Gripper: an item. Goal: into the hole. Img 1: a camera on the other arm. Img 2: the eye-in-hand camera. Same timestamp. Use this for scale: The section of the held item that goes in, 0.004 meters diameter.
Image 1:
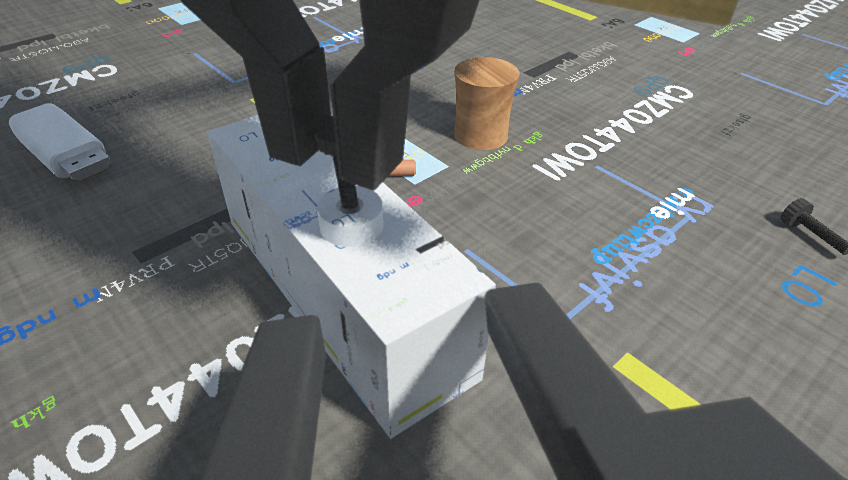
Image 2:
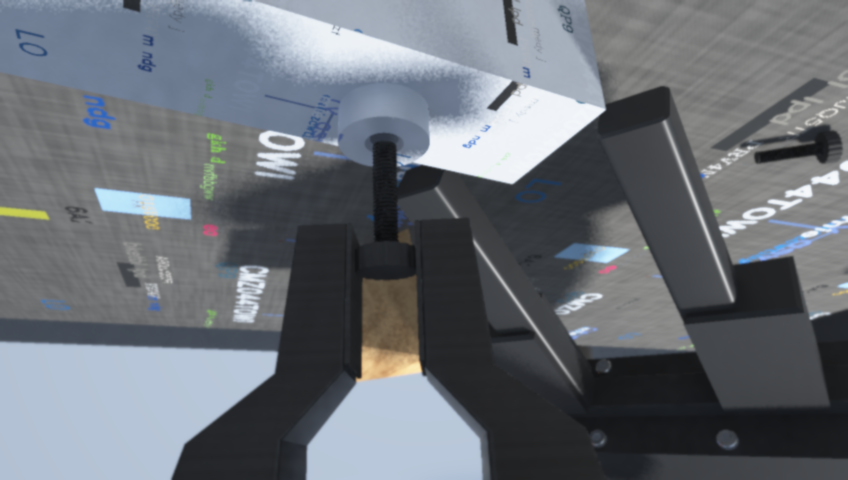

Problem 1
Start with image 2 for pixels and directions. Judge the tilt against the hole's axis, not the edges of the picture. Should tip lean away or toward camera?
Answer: away

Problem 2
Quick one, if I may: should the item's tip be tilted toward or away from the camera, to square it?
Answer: Away

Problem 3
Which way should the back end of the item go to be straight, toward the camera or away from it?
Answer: Toward the camera, by 5°.
